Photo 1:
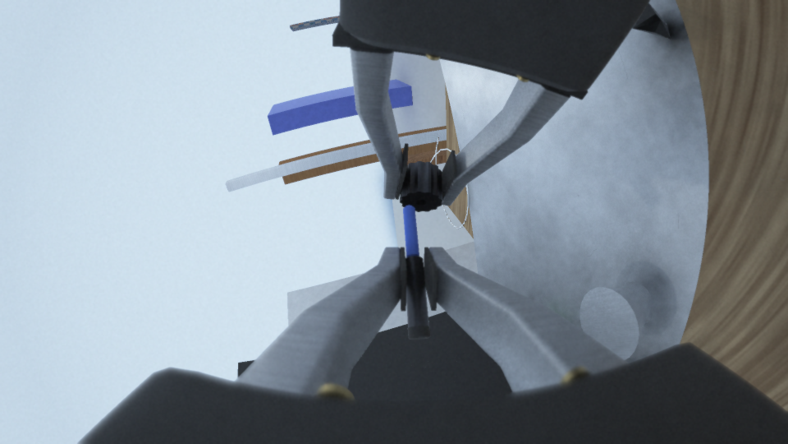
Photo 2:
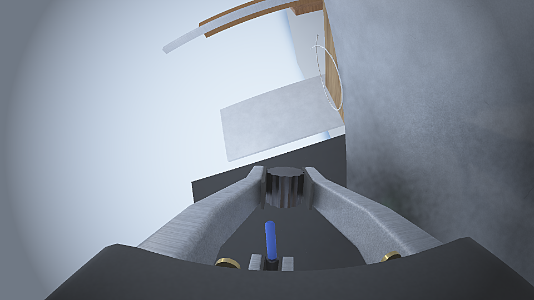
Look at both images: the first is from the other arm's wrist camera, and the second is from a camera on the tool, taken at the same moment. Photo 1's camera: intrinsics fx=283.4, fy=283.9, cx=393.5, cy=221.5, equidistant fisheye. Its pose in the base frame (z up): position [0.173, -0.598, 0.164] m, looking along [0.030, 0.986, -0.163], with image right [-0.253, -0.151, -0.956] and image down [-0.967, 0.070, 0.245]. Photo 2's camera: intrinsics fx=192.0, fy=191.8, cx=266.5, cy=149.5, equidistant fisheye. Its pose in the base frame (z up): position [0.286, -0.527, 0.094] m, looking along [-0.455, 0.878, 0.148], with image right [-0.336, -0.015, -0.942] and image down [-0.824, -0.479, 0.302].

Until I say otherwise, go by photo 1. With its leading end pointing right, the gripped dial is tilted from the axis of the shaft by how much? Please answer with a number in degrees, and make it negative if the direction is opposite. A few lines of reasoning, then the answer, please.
Leading end at (421, 202)
20 mm back along its center line: (421, 176)
If it were straight, that would be at (418, 178)
The difference has a component of 3.3 px right
At about 1.46 px/mm, that's 3.3 / 1.46 = 2.3 mm
Its tail end leans asin(2.3 / 20) = 7° that way, so its leading end points left
=> -7
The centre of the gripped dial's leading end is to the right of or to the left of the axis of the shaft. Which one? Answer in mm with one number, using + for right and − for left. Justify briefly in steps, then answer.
Leading end at (421, 202), shaft at (408, 207)
Gap along the axis ≈ 11.9 mm
Pushed straight on, it lands at (423, 218)
Its miss has a component of 13.0 px right
Scale that way ≈ 1.65 px/mm
Offset = 13.0 / 1.65 = 7.9 mm
=> +7.9
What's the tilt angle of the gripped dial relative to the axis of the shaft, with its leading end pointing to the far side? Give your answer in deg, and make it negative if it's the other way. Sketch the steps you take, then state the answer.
Leading end at (421, 202)
20 mm back along its center line: (421, 176)
If it were straight, that would be at (418, 178)
The difference has a component of 1.3 px to the near side
At about 0.9 px/mm, that's 1.3 / 0.9 = 1.4 mm
Its tail end leans asin(1.4 / 20) = 4° that way, so its leading end points to the far side
=> +4
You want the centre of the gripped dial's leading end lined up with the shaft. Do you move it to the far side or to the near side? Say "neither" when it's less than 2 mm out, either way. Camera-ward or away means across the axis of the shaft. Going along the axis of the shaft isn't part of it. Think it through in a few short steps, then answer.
Photo 1: leading end at (421, 202), shaft at (408, 207)
Photo 2: leading end at (283, 200), shaft at (269, 222)
Let g be the gap along the axis, d the offset away from photo 1's camera, and s the offset to the right in photo 1
s ≈ 7.9 mm
In photo 1 it looks 2.4 mm out along the axis: 0.85 g - 0.53 d + 0.01 s = 2.4
In photo 2 it looks 15.7 mm out along the axis: 0.91 g + 0.4 d - 0.12 s = 15.7
Solving: g = 11.9 mm, d = 14.6 mm
=> Near side
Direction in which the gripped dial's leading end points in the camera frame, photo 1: [-0.06, 0.91, -0.41]
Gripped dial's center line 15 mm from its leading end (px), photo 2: (285, 181)
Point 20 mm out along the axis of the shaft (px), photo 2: (267, 195)
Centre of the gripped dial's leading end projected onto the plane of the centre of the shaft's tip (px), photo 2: (284, 214)
